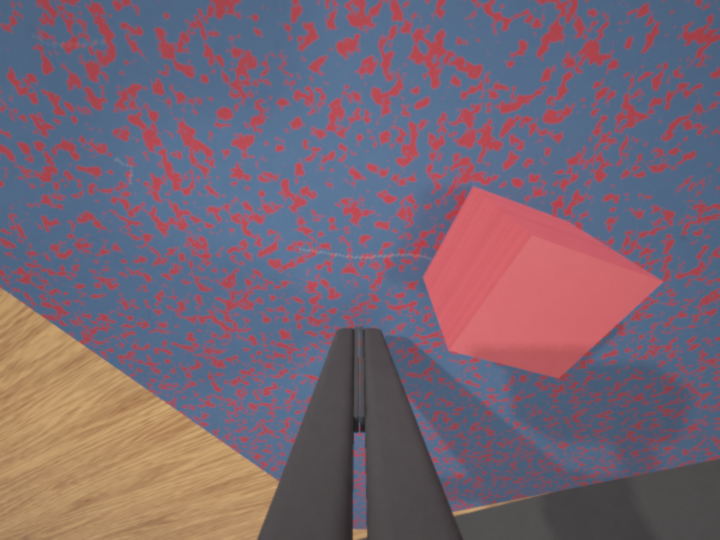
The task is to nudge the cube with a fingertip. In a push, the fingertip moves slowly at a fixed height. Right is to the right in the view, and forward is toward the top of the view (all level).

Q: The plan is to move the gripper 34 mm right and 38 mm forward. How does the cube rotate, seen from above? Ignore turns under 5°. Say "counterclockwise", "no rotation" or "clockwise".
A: clockwise
